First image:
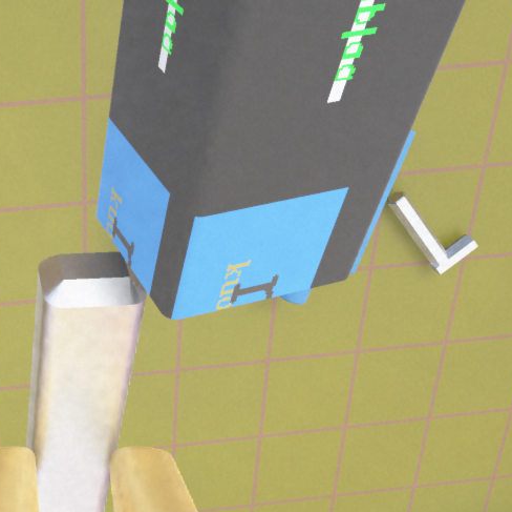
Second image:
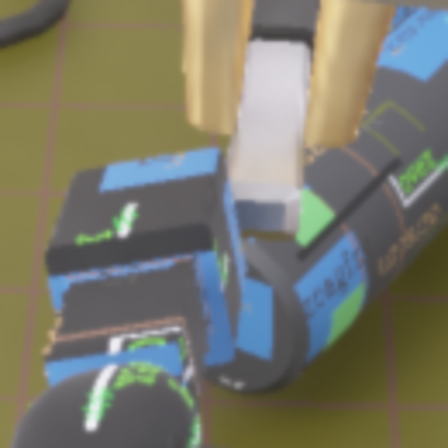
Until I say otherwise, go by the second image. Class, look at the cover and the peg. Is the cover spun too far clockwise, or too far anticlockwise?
anticlockwise
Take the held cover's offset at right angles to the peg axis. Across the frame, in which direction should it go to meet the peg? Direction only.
right
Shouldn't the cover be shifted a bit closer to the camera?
Yes
